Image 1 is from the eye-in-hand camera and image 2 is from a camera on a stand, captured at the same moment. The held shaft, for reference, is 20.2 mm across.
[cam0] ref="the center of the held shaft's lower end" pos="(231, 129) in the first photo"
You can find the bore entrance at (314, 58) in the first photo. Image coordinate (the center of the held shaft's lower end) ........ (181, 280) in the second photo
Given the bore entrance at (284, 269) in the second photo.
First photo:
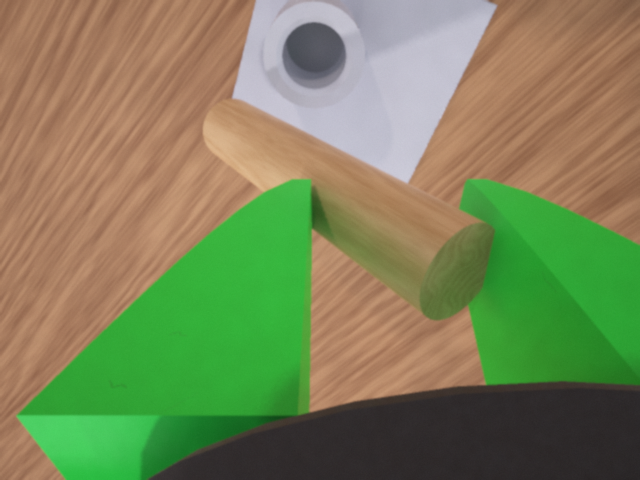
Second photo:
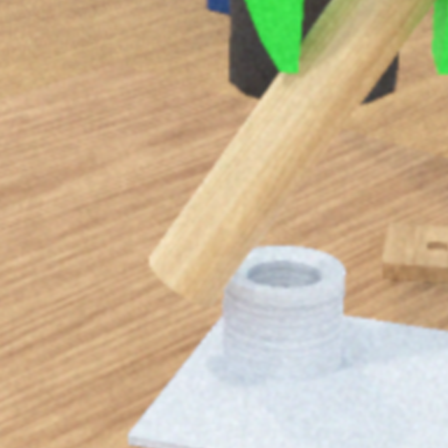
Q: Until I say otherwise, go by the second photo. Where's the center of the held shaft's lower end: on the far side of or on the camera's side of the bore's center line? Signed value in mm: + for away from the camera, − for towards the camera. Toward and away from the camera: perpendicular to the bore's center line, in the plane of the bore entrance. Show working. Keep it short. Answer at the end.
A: The second photo: tip at (181, 280), bore at (284, 269)
The first photo: tip at (231, 129), bore at (314, 58)
Let g be the gap along the axis, d the offset away from the second photo's camera, and s the offset to the right in the second photo
s ≈ -27.0 mm
In the second photo it looks -3.8 mm out along the axis: 0.92 g + 0.39 d + 0.01 s = -3.8
In the first photo it looks 23.9 mm out along the axis: 0.22 g - 0.98 d - 0.04 s = 23.9
Solving: g = 5.5 mm, d = -22.0 mm
So: -22.0
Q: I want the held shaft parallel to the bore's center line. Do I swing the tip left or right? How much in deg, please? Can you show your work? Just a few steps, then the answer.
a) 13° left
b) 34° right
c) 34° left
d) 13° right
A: Tip at (181, 280)
50 mm back along its center line: (294, 123)
If it were straight, that would be at (182, 91)
The difference has a component of 112.9 px right
At about 4.07 px/mm, that's 112.9 / 4.07 = 27.7 mm
Its back end leans asin(27.7 / 50) = 34° that way, so its tip points left
So: b
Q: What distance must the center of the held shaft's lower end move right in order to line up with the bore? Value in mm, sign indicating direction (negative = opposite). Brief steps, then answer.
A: Tip at (181, 280), bore at (284, 269)
Gap along the axis ≈ 5.8 mm
Pushed straight in, it lands at (181, 301)
Its miss has a component of 102.2 px left
Scale that way ≈ 3.79 px/mm
Offset = 102.2 / 3.79 = 27.0 mm
So: 27.0
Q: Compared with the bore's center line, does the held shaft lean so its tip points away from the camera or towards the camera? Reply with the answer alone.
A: towards
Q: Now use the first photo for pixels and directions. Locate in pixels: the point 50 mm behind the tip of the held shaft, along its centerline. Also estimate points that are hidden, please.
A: (313, 180)
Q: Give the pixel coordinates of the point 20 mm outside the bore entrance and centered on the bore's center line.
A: (313, 74)
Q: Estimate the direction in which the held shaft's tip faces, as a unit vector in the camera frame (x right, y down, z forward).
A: [-0.56, -0.42, 0.71]
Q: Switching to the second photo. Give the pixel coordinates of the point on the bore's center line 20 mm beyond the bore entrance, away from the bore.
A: (286, 199)
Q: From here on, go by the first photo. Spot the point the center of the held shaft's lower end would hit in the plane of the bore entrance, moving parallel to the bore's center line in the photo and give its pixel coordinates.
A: (234, 123)
